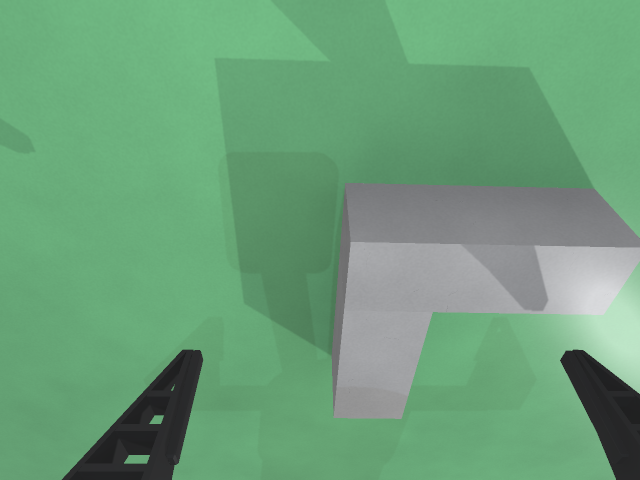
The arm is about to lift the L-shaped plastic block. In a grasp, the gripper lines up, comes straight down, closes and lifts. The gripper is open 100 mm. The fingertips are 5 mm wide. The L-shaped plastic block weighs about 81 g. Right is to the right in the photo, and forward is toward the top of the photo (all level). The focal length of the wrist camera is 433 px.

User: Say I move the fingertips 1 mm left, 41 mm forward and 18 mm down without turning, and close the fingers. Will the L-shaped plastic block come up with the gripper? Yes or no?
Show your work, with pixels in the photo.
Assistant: Open fingertips: (184, 194) and (585, 195)
Their height above the table: 18 mm
Way in: clear.
Between the pads: nothing. They close 5 mm to the side of it.
Answer: No

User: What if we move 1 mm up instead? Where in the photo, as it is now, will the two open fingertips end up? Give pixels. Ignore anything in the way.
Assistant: (201, 358) and (564, 358)

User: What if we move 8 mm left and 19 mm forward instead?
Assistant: (155, 307) and (555, 308)

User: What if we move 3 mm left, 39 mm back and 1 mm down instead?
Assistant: (213, 422) and (509, 422)

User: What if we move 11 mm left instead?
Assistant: (161, 354) and (521, 354)

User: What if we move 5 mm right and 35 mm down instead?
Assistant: (238, 266) and (531, 267)
